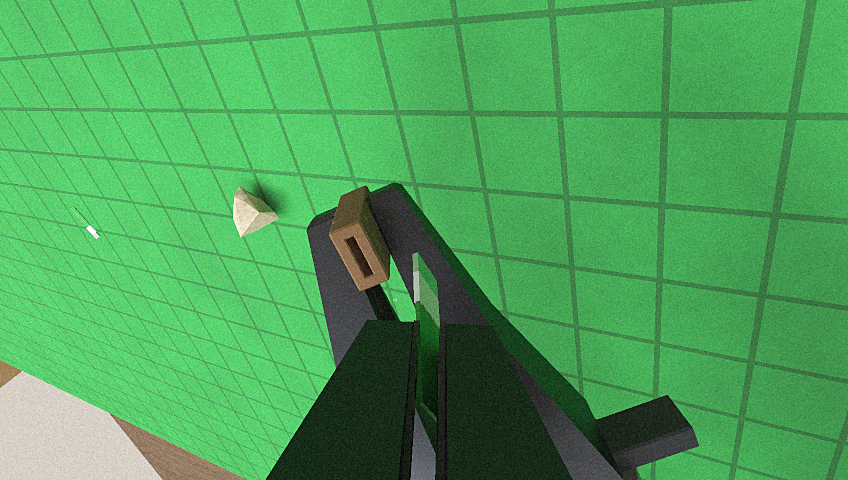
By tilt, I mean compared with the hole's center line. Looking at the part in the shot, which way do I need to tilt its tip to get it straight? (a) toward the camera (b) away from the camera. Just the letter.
b
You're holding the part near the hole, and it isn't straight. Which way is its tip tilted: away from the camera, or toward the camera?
toward
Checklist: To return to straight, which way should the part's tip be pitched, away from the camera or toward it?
The tip should be pitched 23° away from the camera.
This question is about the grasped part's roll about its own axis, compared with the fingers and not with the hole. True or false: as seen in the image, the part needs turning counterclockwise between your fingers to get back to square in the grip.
False
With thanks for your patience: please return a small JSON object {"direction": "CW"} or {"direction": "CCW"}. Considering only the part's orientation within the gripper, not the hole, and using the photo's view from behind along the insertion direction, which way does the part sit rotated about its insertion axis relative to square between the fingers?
{"direction": "CCW"}
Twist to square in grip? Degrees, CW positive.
+24°
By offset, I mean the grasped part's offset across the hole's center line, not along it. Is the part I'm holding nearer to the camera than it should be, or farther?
It's nearer than it should be.
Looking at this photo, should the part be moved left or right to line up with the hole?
It should be moved left.
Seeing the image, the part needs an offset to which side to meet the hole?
The left
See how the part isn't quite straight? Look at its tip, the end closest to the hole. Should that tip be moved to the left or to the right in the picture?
Right
